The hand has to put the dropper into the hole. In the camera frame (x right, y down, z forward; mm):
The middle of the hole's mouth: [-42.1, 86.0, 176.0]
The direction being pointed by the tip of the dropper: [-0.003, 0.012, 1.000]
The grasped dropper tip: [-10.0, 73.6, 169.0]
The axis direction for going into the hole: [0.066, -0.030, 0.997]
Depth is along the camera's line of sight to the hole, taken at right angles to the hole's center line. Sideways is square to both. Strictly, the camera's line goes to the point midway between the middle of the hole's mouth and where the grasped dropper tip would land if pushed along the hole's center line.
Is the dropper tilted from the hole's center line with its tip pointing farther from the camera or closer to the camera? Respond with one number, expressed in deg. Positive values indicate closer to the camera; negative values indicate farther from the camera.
-4
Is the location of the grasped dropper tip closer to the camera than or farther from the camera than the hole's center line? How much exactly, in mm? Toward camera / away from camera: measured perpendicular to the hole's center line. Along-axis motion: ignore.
closer, 25 mm
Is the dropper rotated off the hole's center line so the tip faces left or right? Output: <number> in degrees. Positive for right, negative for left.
-3
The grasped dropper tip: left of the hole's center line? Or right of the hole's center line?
right
